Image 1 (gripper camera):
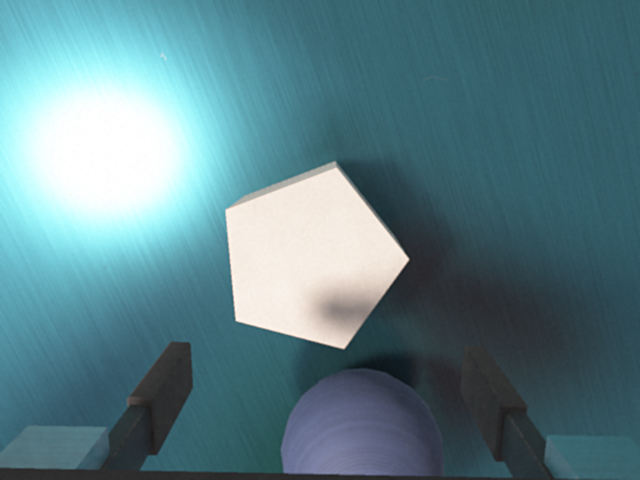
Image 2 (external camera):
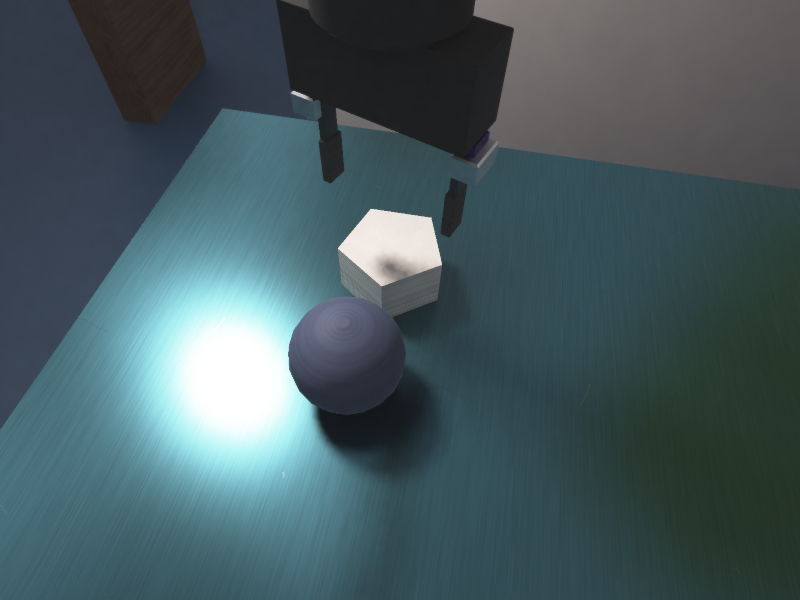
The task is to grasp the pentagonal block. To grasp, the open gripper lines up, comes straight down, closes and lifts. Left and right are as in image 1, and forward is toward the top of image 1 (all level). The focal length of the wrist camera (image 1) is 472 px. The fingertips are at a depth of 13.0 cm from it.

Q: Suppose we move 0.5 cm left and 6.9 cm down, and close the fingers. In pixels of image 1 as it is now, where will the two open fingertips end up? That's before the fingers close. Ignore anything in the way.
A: (227, 286) and (404, 288)

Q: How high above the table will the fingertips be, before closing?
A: 2.4 cm

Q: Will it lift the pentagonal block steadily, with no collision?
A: Yes

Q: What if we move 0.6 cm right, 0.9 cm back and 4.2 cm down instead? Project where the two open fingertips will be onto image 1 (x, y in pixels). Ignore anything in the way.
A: (241, 332) and (444, 335)

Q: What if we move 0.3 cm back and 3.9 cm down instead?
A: (223, 320) and (430, 323)
